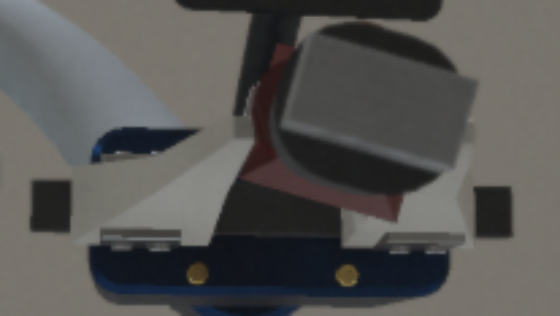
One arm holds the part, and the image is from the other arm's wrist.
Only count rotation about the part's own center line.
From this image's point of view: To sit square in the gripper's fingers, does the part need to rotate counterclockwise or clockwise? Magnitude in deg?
counterclockwise, 15°
